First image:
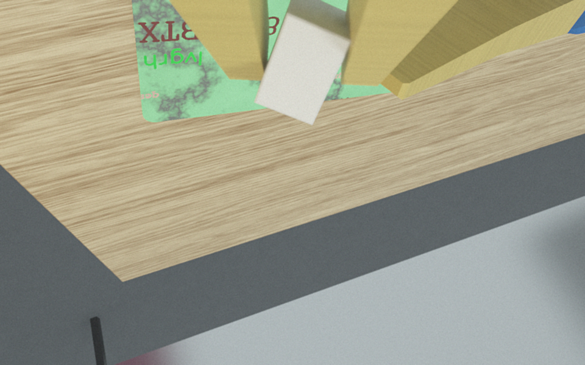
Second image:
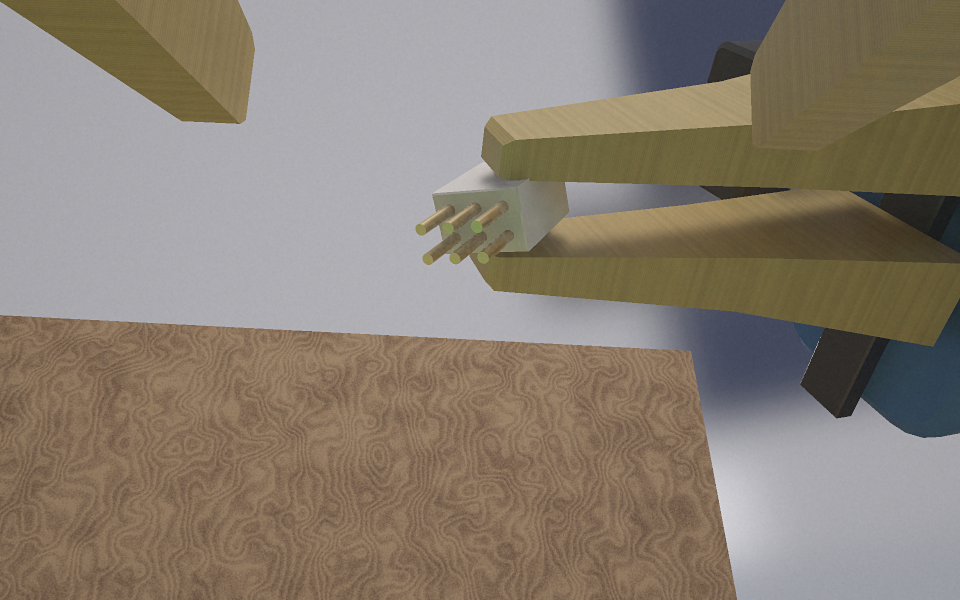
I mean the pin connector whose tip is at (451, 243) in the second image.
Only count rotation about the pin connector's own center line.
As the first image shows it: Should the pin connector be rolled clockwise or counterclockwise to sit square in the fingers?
counterclockwise
